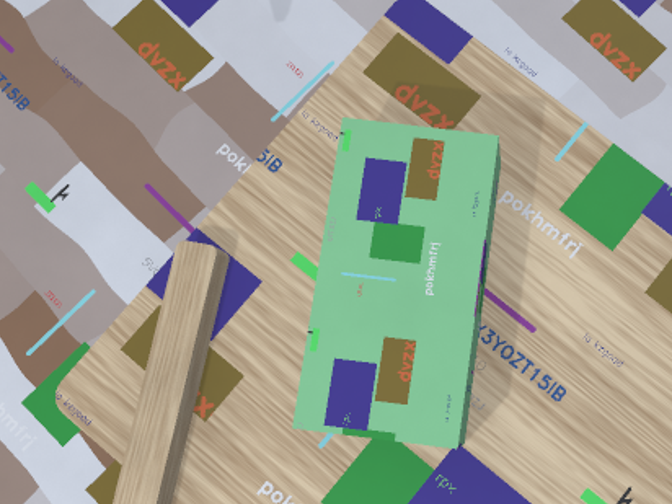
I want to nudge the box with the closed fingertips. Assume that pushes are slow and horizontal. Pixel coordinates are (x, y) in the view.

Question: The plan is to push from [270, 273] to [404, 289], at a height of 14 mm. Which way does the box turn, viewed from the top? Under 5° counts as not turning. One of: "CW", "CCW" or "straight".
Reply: straight

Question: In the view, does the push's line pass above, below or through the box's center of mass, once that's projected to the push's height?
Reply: Through it

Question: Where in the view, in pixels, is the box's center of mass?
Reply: [405, 285]

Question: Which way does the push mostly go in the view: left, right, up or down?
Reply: right
